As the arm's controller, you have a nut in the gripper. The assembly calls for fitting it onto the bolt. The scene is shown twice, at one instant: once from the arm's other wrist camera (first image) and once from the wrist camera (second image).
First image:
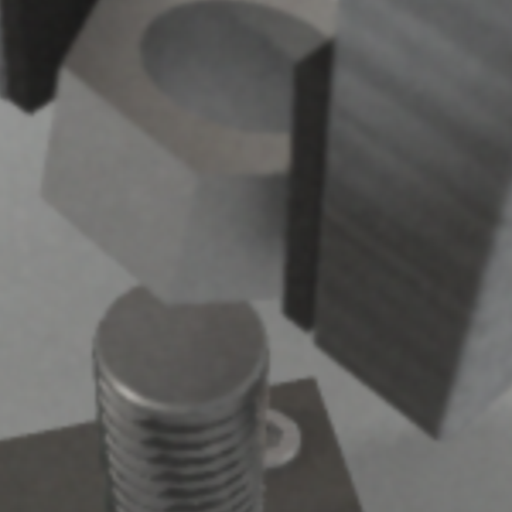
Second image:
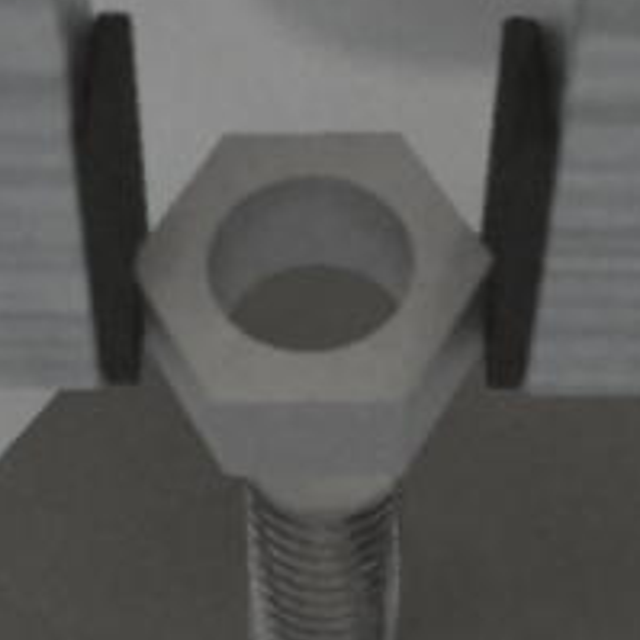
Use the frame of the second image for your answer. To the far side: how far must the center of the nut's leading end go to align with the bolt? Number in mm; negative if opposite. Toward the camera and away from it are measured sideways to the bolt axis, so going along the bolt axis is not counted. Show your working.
The second image: leading end at (315, 345), bolt at (325, 448)
The first image: leading end at (214, 194), bolt at (181, 339)
Let g be the gap along the axis, d the offset away from the second image's camera, and s the offset to the right in the second image
s ≈ -0.7 mm
In the second image it looks 5.6 mm out along the axis: 0.63 g + 0.77 d = 5.6
In the first image it looks 7.4 mm out along the axis: 0.62 g - 0.54 d + 0.58 s = 7.4
Solving: g = 11.1 mm, d = -1.8 mm
=> 1.8
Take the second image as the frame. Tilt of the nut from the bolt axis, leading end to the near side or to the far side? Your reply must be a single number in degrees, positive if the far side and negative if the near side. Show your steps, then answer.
If it were straight, the nut would be seen about 42° from end-on
It's seen about 30° from end-on
Its tail end leans 42 - 30 = 12° to the near side, so its leading end points to the far side
=> 12
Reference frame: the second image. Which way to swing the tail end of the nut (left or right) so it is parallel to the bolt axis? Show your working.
Leading end at (315, 345)
10 mm back along its center line: (309, 245)
If it were straight, that would be at (317, 212)
The difference has a component of 7.6 px left
At about 19.96 px/mm, that's 7.6 / 19.96 = 0.4 mm
Its tail end leans asin(0.4 / 10) = 2° that way, so its leading end points right
=> right
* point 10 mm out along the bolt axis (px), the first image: (179, 219)
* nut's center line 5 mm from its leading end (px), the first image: (233, 119)
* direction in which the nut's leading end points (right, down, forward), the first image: [-0.19, 0.72, 0.66]
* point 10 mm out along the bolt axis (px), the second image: (328, 334)
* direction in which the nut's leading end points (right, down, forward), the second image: [0.03, 0.47, 0.88]
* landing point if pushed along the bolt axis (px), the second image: (314, 471)
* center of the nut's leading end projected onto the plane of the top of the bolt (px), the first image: (213, 328)
